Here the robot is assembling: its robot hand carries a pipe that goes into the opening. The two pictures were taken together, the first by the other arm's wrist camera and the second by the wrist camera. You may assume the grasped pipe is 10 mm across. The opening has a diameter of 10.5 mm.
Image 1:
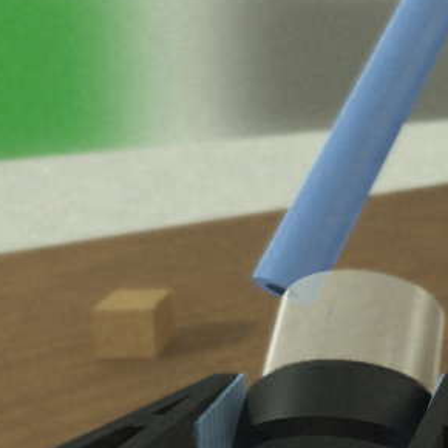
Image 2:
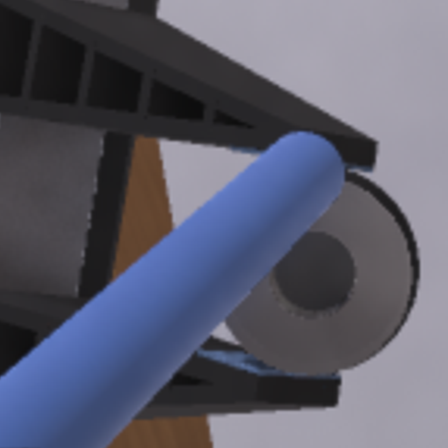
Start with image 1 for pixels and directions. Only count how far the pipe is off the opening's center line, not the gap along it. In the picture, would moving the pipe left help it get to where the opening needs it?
No
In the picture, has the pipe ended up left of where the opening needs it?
Yes
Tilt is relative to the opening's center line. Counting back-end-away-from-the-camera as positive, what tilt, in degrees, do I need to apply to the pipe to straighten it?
18 degrees
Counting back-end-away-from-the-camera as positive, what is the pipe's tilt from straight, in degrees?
-18 degrees
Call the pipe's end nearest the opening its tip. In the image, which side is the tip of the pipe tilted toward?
Left
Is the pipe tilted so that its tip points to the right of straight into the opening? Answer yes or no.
no
